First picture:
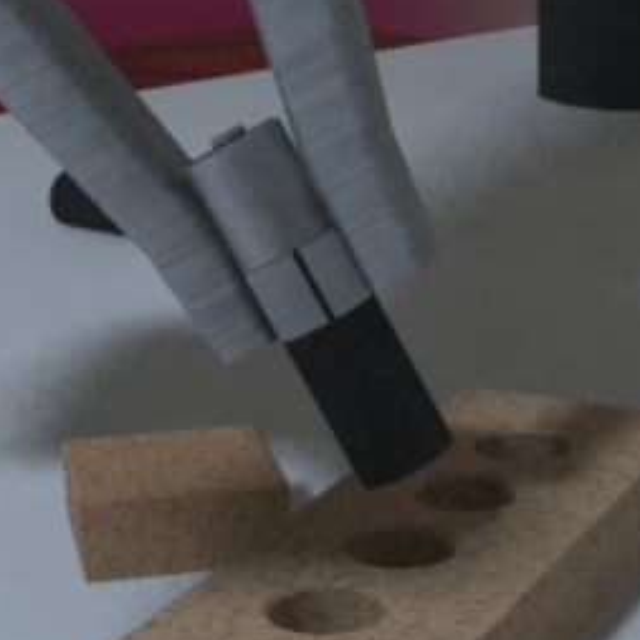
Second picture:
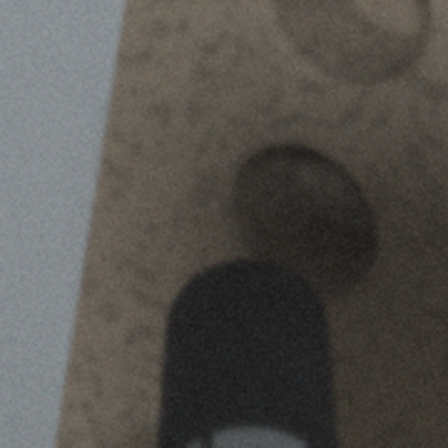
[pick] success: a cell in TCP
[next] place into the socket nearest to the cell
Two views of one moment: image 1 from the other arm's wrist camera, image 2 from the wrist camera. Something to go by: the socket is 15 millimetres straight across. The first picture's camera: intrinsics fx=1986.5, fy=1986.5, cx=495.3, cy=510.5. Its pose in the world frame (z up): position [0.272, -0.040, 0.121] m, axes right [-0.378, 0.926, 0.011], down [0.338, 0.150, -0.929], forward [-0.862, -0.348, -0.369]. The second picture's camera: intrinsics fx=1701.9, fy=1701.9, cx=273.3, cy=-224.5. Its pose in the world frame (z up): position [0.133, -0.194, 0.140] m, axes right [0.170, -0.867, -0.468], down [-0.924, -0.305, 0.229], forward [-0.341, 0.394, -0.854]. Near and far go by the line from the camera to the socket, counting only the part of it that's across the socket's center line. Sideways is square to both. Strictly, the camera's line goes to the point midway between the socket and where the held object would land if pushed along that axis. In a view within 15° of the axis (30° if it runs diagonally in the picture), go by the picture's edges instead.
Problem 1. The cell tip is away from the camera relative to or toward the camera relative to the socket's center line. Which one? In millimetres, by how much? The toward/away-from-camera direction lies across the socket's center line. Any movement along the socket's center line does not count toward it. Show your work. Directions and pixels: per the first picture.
The first picture: leading end at x=409, y=464, socket at x=401, y=545
The second picture: leading end at x=247, y=329, socket at x=299, y=224
Let g be the gap along the axis, d the offset away from the first picture's camera, and s the offset to the right in the first picture
s ≈ 1.2 mm
In the first picture it looks 11.1 mm out along the axis: 0.92 g + 0.39 d = 11.1
In the second picture it looks 3.1 mm across the axis (down is positive): 0.79 d - 0.61 s = 3.1
Solving: g = 10.0 mm, d = 4.9 mm
Answer: Away, 4.9 mm
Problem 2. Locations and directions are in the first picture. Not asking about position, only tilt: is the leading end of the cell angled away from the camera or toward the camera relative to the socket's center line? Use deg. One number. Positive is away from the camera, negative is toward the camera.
-8
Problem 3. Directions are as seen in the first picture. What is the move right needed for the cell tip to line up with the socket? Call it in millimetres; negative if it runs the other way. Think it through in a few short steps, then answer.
Leading end at x=409, y=464, socket at x=401, y=545
Gap along the axis ≈ 10.0 mm
Pushed straight in, it lands at x=409, y=531
Its miss has a component of 8.8 px right
Scale that way ≈ 7.19 px/mm
Offset = 8.8 / 7.19 = 1.2 mm
Answer: -1.2
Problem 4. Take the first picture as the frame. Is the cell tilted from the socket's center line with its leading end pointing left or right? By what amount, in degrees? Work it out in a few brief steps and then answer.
Leading end at x=409, y=464
50 mm back along its center line: x=230, y=140
If it were straight, that would be at x=407, y=101
The difference has a component of 179.7 px left
At about 7.67 px/mm, that's 179.7 / 7.67 = 23.4 mm
Its tail end leans asin(23.4 / 50) = 28° that way, so its leading end points right
Answer: Right, 28°
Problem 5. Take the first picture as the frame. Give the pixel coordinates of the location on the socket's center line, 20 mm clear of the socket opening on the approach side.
x=400, y=407
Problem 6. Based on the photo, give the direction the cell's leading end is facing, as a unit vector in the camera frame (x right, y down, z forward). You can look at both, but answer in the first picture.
[0.46, 0.85, 0.23]
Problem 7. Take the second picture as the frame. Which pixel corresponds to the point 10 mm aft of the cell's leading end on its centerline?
x=247, y=399
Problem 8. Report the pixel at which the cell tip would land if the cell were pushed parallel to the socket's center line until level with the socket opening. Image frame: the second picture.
x=299, y=274
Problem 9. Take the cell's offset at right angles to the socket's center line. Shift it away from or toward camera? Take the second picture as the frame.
Toward
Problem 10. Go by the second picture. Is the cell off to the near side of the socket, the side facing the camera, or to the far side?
far
